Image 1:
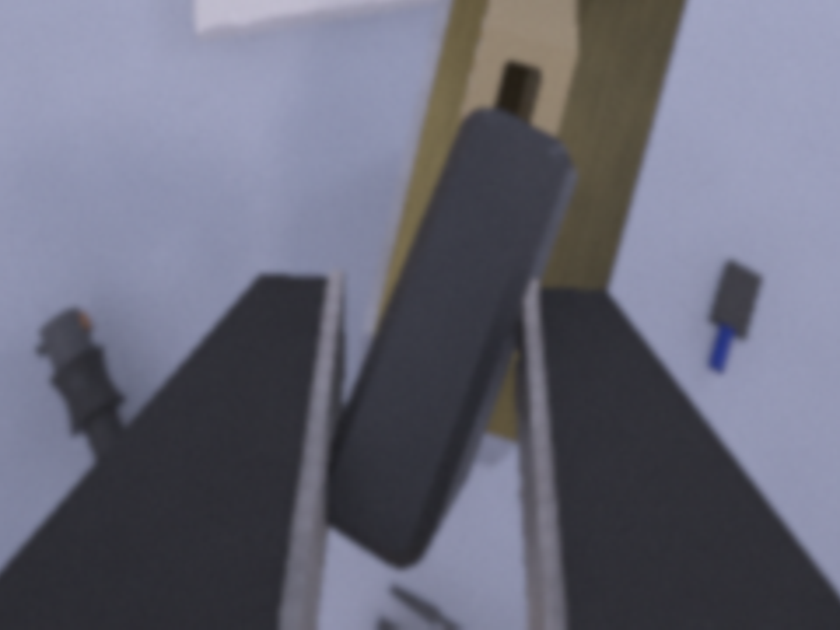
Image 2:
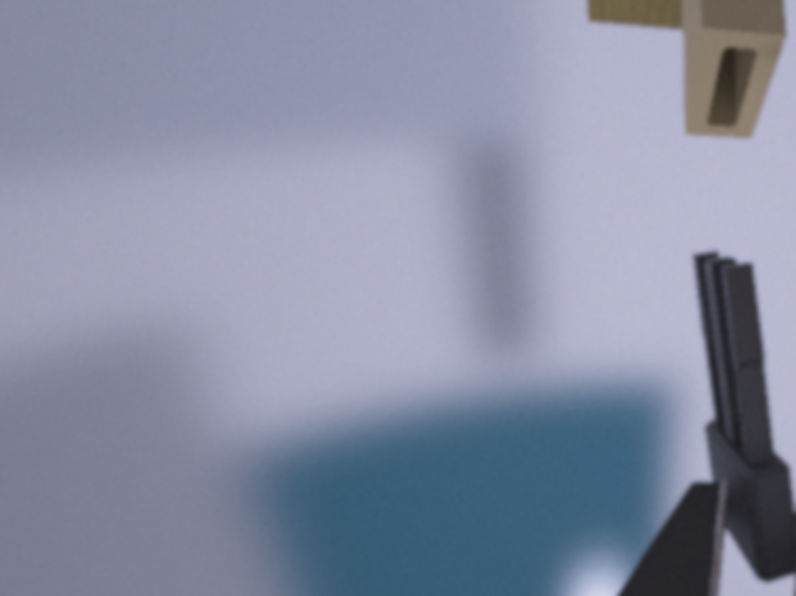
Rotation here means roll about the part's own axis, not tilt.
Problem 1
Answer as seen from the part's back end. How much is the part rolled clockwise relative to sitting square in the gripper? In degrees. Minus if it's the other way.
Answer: 22

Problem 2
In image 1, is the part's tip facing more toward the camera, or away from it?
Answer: away

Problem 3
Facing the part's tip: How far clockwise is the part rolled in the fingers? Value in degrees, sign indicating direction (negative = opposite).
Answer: -22
